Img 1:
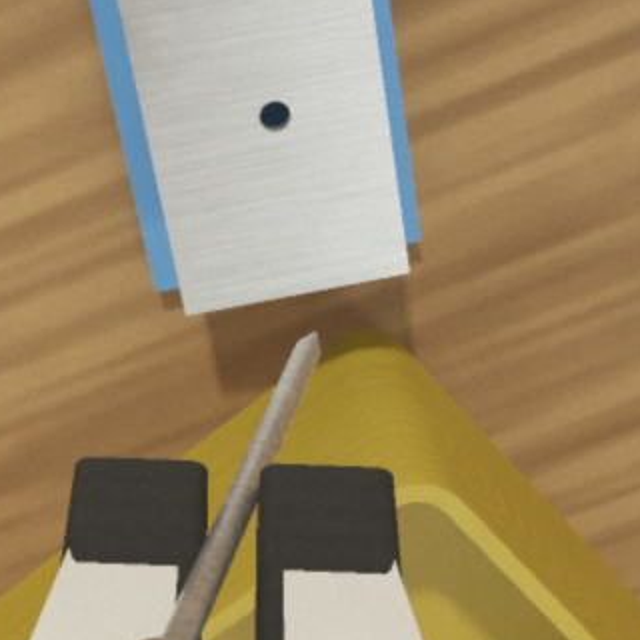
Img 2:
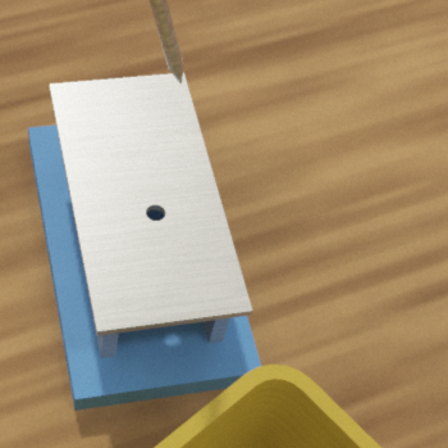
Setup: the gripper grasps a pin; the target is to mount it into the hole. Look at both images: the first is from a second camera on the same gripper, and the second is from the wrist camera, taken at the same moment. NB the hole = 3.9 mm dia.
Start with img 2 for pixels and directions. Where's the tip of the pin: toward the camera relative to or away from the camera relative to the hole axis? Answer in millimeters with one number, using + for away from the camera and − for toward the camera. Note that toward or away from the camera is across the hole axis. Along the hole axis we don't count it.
-7.3

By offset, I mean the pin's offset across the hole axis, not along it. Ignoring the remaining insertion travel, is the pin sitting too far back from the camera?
No.
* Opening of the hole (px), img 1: [275, 116]
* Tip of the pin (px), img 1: [315, 333]
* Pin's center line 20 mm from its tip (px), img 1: [270, 434]
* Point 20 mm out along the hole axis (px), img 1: [293, 175]
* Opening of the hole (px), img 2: [155, 212]
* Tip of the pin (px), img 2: [180, 83]
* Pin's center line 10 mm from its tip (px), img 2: [166, 32]
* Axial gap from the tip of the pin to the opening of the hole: 43.0 mm
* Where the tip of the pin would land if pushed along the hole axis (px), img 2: [154, 244]
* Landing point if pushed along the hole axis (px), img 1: [271, 173]
